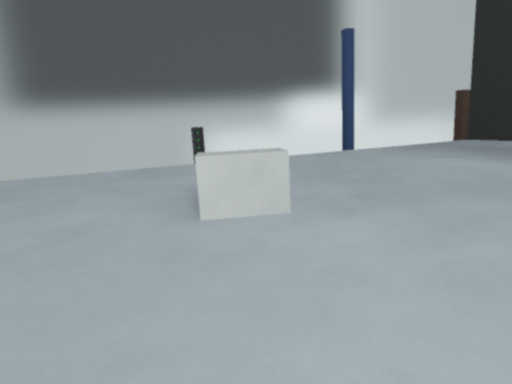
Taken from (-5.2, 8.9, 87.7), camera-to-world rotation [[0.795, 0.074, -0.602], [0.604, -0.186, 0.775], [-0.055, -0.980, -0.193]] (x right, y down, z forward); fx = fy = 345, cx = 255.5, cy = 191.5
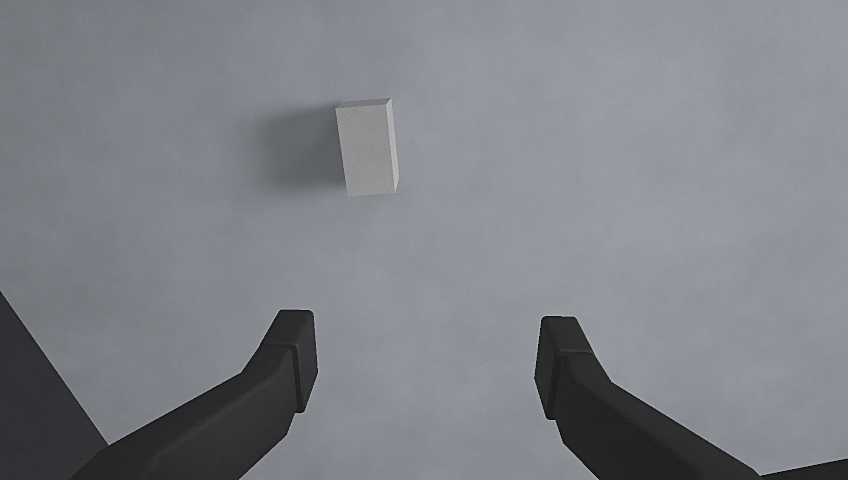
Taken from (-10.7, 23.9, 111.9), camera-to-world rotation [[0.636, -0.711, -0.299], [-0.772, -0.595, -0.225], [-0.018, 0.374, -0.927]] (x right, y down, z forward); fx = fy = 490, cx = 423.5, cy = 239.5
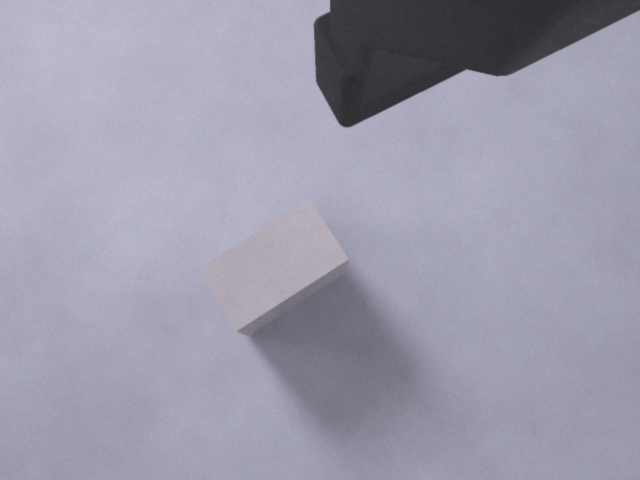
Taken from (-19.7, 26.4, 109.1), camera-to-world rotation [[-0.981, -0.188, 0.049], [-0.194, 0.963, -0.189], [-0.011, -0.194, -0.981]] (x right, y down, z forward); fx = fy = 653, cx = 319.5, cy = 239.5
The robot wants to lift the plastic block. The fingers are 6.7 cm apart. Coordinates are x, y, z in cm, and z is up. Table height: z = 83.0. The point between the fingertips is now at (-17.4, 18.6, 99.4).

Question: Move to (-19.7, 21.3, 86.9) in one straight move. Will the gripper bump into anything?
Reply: No.

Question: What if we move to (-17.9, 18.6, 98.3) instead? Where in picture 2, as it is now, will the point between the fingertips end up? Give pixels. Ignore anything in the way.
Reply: (417, 335)

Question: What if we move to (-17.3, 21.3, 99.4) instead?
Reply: (357, 290)

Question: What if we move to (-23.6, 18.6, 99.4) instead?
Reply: (311, 462)

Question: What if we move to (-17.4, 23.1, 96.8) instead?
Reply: (320, 225)
